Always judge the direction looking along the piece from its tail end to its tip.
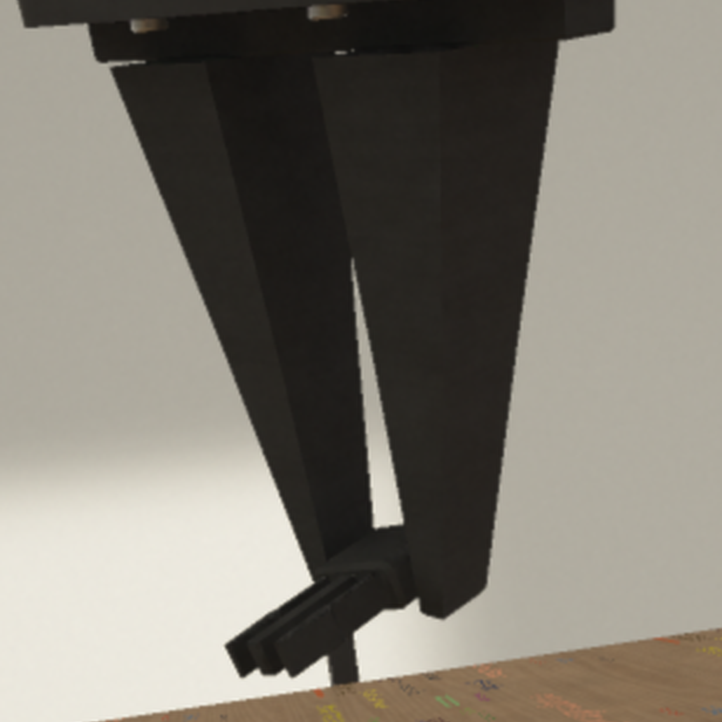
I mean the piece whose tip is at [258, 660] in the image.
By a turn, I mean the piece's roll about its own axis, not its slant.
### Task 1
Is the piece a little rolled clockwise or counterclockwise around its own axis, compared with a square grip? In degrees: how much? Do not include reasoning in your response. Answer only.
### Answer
17° clockwise
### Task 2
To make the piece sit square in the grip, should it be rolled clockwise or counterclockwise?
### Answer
Counterclockwise
